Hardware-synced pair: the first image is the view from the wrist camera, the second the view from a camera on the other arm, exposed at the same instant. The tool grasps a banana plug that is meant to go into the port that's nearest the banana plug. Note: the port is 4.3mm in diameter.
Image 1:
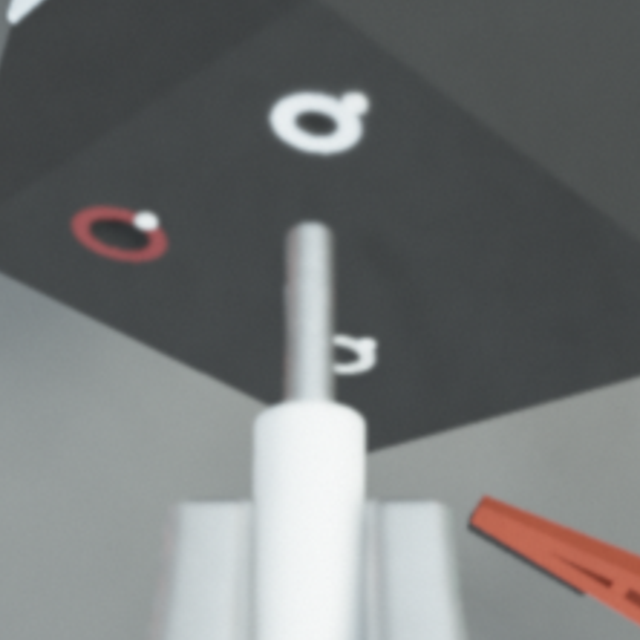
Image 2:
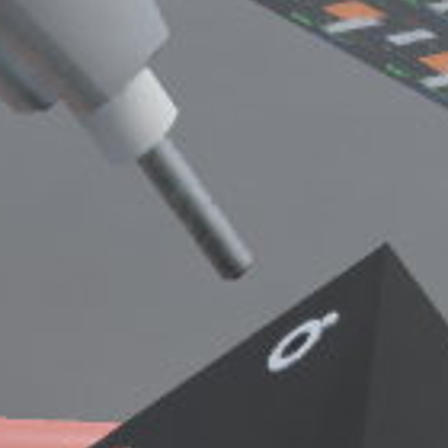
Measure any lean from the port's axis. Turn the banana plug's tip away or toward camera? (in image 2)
toward
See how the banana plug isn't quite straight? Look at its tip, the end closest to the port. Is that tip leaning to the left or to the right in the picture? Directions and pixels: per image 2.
Left
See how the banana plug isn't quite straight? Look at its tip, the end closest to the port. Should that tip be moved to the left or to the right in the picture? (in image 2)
Right
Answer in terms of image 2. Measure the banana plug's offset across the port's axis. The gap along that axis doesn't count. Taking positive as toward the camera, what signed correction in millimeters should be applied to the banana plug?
-1 mm
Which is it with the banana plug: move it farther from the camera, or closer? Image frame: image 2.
Move it farther from the camera, 1 mm.
